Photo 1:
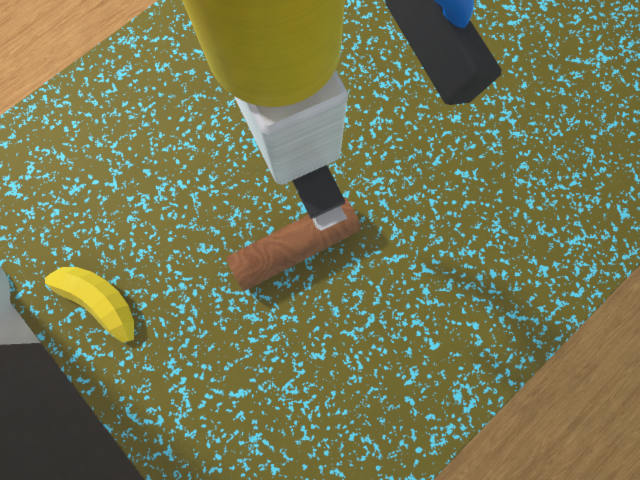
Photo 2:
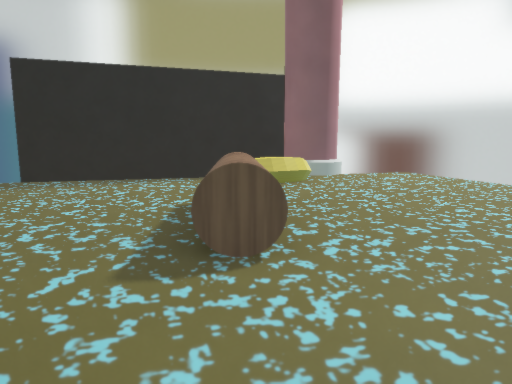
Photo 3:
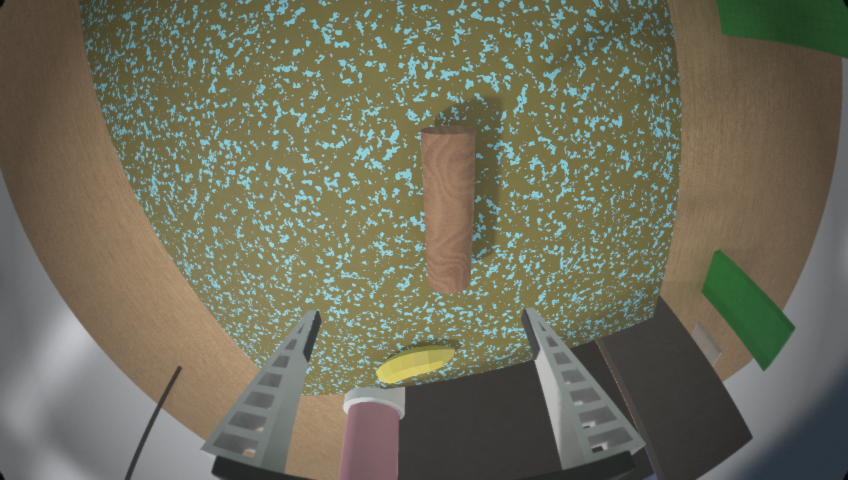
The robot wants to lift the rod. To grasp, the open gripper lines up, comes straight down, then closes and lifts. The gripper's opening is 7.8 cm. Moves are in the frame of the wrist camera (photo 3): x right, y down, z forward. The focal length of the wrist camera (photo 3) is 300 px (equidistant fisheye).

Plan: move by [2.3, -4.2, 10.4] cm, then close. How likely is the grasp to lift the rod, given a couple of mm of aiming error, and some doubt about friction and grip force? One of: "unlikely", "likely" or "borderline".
unlikely
